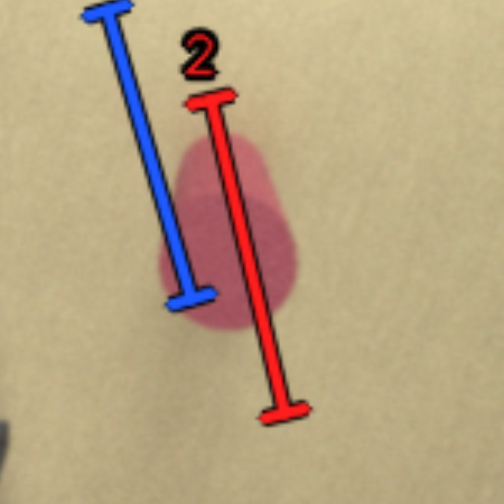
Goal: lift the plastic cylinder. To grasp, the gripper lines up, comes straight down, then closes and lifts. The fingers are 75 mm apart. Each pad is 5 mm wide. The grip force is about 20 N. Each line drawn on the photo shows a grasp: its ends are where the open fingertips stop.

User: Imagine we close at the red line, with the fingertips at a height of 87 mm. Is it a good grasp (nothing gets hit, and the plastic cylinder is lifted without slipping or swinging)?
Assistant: Yes.
